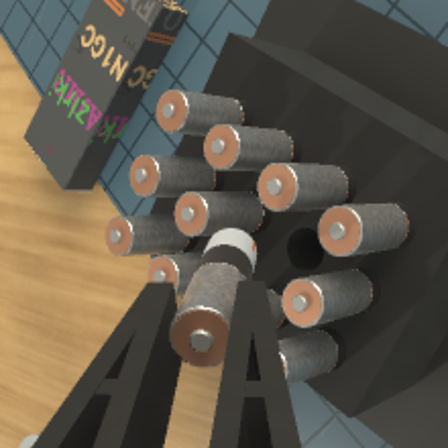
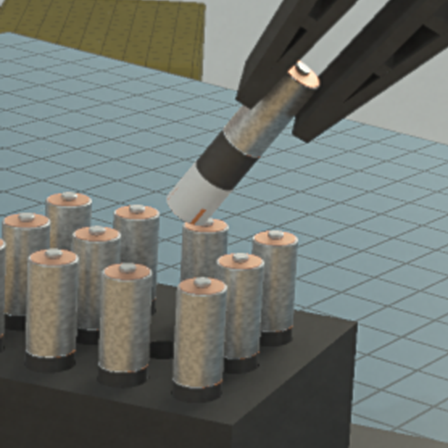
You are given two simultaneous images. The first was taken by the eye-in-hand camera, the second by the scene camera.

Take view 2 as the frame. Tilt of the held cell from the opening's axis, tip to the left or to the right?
left
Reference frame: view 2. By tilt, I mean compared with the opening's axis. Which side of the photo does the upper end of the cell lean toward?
The right.
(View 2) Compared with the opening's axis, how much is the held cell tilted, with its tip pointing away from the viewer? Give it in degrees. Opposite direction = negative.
14
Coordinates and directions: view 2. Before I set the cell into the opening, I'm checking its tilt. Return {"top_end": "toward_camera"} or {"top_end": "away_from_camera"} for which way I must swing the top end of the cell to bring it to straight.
{"top_end": "away_from_camera"}
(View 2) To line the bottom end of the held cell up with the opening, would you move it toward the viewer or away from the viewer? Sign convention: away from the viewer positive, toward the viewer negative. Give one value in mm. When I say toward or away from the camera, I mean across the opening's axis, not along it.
-2
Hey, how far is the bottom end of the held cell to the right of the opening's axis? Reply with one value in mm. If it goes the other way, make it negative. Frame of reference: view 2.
3
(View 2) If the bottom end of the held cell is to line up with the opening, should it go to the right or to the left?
left
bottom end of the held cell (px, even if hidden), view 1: (232, 251)
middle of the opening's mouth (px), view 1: (305, 249)
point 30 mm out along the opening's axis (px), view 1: (229, 258)
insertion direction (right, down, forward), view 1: [0.56, 0.09, 0.82]
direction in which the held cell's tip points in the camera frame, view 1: [0.04, -0.12, 0.99]
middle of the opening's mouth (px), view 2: (163, 350)
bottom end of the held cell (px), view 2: (185, 210)
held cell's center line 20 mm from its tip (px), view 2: (237, 148)
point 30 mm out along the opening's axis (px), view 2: (168, 227)
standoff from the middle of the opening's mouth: 33 mm
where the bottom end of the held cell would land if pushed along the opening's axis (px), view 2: (178, 346)
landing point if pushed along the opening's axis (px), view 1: (317, 242)
